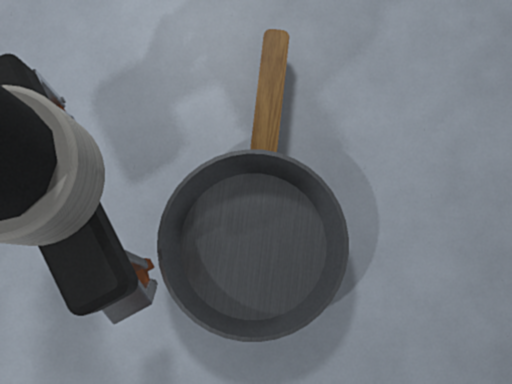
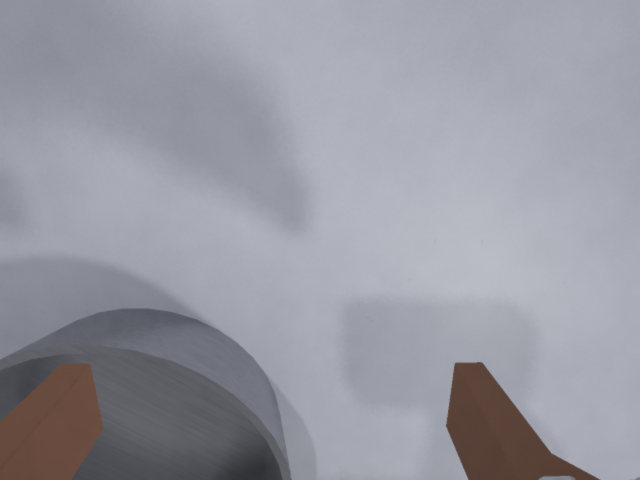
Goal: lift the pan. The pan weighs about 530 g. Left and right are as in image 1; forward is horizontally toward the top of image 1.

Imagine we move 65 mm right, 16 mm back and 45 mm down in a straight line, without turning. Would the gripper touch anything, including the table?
No.
